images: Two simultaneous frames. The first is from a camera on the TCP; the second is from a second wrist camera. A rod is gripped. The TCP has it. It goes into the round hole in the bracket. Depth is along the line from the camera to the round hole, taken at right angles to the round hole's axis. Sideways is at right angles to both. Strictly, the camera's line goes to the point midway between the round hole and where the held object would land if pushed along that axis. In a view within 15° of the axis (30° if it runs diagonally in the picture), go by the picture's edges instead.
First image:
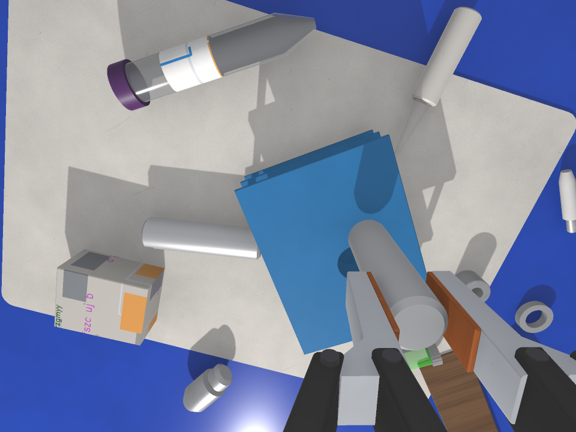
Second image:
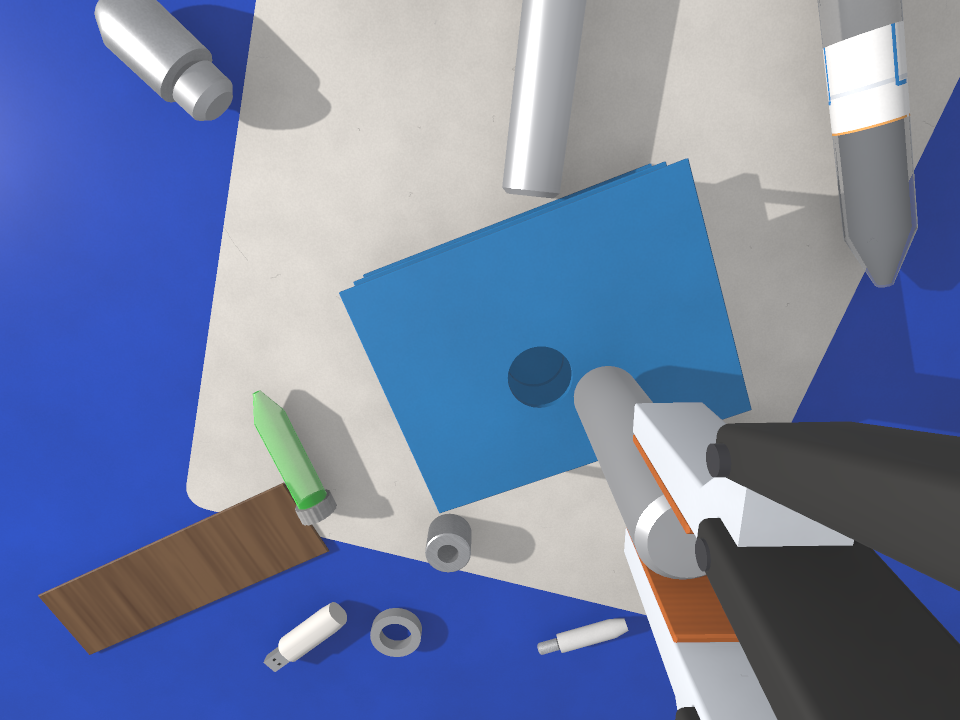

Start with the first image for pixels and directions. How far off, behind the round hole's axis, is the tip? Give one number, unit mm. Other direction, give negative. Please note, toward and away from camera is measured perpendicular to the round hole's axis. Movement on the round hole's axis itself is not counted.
-17.4
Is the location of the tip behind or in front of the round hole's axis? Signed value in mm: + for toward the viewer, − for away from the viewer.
17.4
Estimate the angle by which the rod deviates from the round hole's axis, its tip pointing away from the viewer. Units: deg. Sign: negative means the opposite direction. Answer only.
0
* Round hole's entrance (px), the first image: (356, 263)
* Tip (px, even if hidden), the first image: (366, 236)
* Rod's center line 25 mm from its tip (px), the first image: (377, 255)
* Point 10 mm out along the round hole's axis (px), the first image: (359, 270)
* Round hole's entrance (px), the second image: (540, 377)
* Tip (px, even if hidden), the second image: (604, 394)
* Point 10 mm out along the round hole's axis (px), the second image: (543, 387)
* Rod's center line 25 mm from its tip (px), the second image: (622, 424)
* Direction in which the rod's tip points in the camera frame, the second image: [0.00, -0.30, 0.96]
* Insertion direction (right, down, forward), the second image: [0.00, -0.30, 0.96]
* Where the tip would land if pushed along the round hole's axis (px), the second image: (599, 385)
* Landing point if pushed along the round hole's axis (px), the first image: (363, 231)
